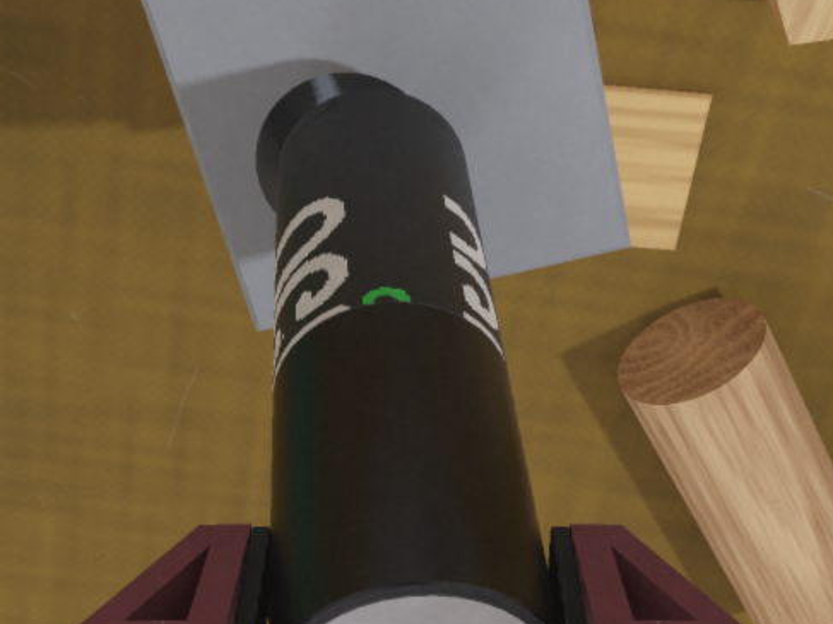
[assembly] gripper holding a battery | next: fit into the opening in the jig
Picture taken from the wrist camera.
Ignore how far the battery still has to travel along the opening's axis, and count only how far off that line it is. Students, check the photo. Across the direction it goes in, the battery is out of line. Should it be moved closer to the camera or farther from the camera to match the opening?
Farther
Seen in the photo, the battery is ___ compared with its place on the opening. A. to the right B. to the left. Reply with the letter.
A
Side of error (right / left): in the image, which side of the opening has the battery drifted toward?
Right
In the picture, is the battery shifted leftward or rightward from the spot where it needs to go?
It's shifted rightward.
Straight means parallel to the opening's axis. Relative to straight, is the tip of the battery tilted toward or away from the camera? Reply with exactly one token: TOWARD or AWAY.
TOWARD
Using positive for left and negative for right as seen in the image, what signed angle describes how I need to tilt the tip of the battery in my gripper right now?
-5.1°
